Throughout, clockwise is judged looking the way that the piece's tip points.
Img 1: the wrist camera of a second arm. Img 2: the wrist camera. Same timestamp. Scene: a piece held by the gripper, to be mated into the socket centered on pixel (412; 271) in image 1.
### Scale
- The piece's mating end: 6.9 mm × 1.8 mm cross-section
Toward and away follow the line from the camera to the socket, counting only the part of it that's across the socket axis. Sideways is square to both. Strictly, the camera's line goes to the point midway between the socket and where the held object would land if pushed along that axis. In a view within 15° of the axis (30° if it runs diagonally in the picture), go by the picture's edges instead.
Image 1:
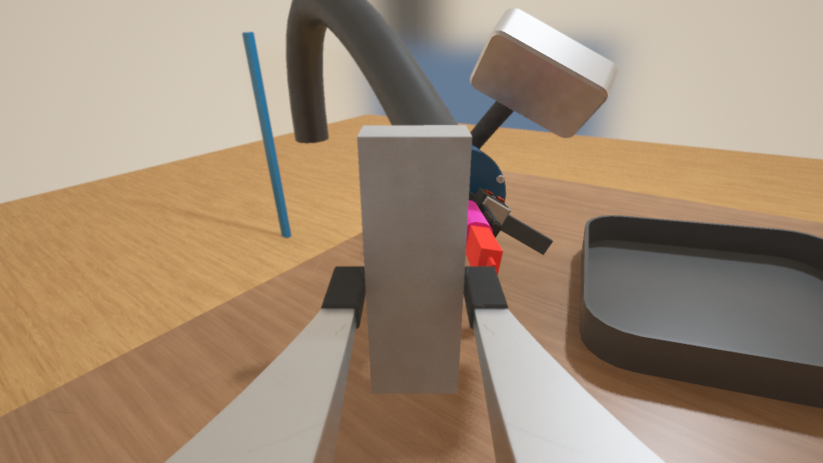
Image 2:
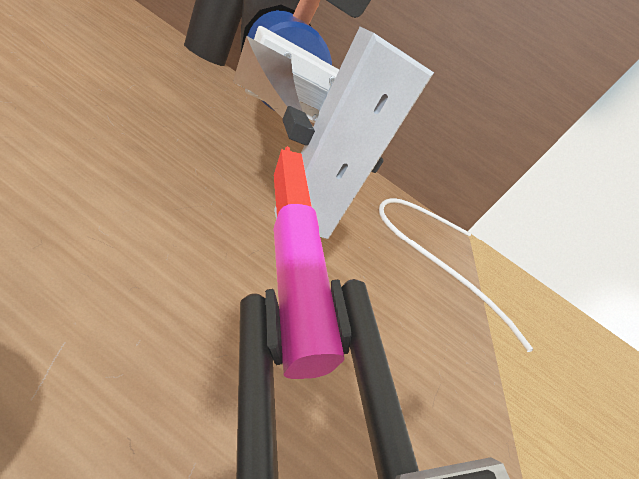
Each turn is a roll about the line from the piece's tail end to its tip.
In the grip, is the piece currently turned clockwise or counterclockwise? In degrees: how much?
Clockwise, 22°
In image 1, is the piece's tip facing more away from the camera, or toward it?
Toward
